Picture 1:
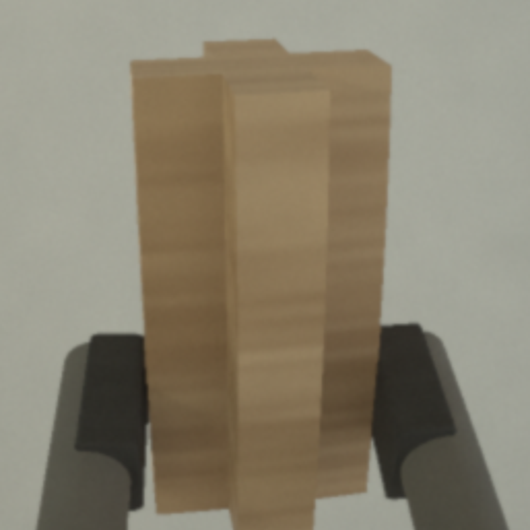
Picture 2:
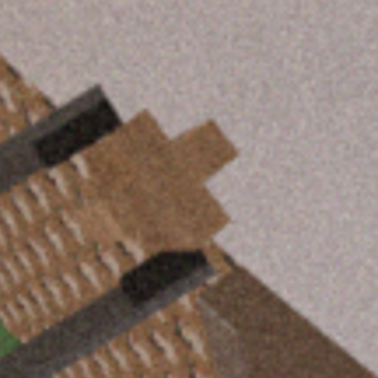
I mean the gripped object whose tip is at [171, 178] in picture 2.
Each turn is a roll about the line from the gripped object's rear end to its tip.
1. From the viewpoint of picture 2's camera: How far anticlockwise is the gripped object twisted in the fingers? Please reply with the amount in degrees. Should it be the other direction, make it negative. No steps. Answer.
6
